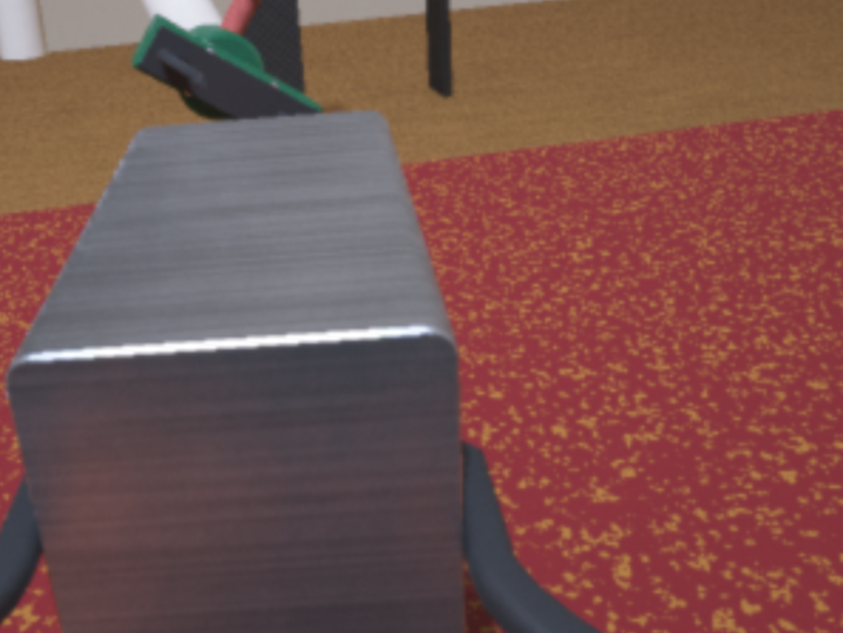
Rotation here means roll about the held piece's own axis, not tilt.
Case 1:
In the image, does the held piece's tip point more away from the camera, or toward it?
away

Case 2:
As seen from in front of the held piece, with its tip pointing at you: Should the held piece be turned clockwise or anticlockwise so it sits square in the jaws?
anticlockwise
